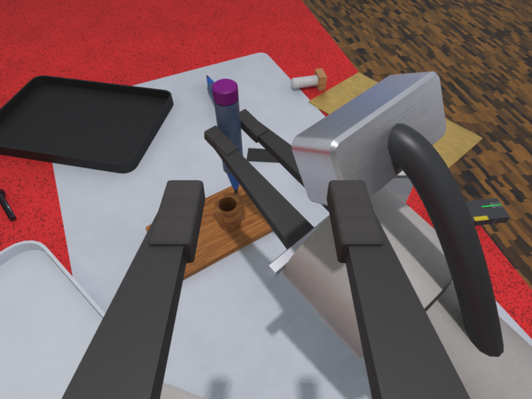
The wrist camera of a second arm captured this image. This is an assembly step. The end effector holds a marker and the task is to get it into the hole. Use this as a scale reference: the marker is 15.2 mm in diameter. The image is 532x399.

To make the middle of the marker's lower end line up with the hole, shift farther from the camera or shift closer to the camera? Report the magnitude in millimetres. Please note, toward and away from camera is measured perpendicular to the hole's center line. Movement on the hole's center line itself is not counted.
12.5 mm farther

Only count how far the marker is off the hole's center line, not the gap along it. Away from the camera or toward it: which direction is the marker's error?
Toward the camera.

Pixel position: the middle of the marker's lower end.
(236, 193)

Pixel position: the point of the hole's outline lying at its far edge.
(226, 197)

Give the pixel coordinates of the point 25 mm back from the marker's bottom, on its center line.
(233, 171)

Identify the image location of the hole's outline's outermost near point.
(228, 211)

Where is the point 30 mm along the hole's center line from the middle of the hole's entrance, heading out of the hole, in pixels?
(224, 180)

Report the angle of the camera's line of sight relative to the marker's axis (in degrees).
41

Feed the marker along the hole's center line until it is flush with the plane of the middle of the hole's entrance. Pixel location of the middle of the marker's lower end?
(238, 214)

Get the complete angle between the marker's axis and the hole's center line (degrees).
0
